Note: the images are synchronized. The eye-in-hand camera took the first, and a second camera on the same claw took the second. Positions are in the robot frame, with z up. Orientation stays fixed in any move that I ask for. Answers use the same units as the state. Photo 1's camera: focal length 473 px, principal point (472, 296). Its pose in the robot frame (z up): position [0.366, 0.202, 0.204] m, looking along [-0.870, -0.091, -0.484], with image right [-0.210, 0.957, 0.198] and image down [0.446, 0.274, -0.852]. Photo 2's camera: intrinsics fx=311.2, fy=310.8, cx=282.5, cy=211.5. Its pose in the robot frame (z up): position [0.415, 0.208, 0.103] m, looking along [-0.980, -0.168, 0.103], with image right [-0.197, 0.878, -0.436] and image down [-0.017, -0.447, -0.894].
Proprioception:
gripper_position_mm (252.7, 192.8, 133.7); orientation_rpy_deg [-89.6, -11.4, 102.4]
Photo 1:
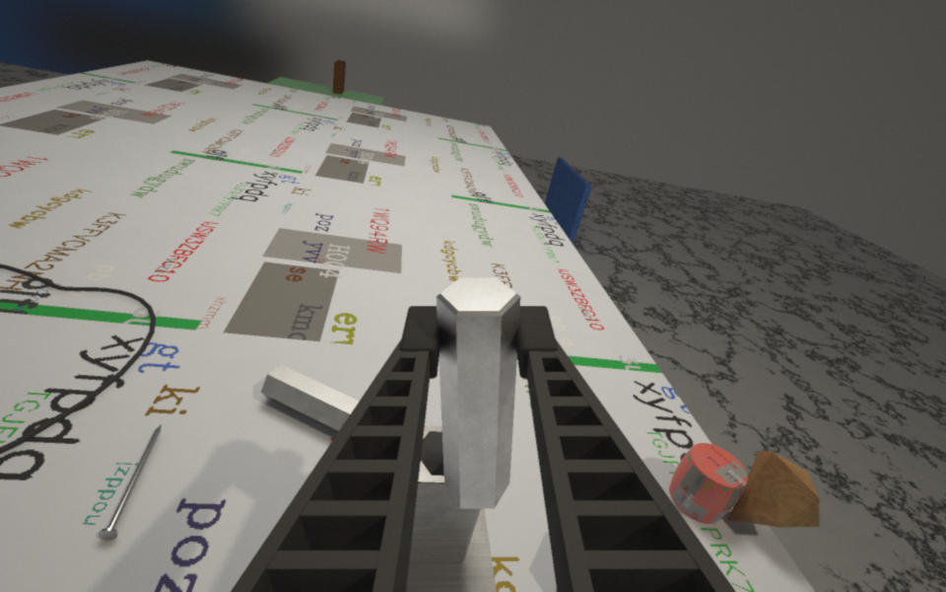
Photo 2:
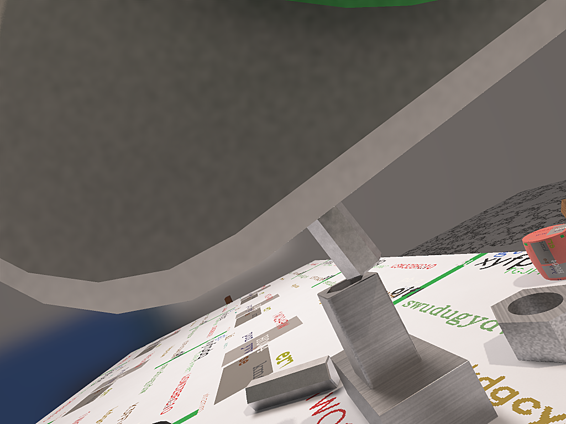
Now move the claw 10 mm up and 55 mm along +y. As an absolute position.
(252.7, 247.8, 143.7)

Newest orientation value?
[-89.6, -11.4, 102.4]
